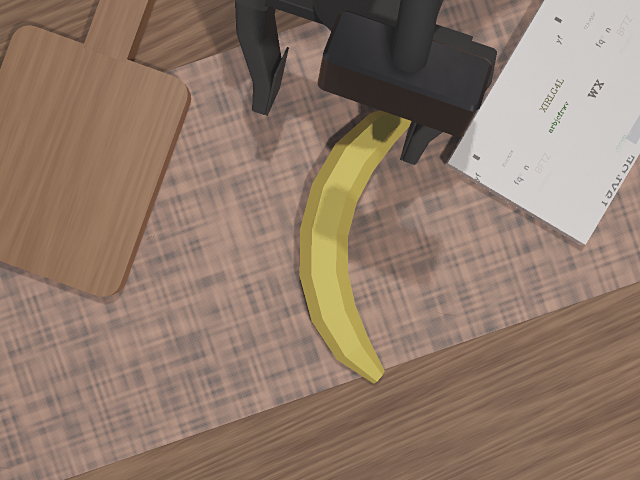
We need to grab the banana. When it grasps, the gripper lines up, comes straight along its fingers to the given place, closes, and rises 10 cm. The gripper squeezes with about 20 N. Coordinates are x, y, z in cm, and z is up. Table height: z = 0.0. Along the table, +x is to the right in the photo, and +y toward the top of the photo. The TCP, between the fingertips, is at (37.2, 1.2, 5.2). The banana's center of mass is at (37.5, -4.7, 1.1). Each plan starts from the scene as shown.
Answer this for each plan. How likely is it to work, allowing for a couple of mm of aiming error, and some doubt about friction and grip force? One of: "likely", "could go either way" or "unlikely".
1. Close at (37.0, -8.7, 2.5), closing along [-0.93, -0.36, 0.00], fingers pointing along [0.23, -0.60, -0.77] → could go either way
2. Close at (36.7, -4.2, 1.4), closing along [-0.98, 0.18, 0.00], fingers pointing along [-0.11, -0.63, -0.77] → likely
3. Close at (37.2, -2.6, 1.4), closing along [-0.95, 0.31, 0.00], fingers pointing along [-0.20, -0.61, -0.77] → likely
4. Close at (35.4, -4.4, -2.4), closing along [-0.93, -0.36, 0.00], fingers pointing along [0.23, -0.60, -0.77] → unlikely
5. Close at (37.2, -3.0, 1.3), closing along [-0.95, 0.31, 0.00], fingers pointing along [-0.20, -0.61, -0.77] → likely
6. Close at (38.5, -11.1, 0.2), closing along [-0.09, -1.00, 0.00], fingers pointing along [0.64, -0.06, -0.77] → unlikely
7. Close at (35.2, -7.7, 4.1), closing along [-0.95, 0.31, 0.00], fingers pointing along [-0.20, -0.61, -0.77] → unlikely
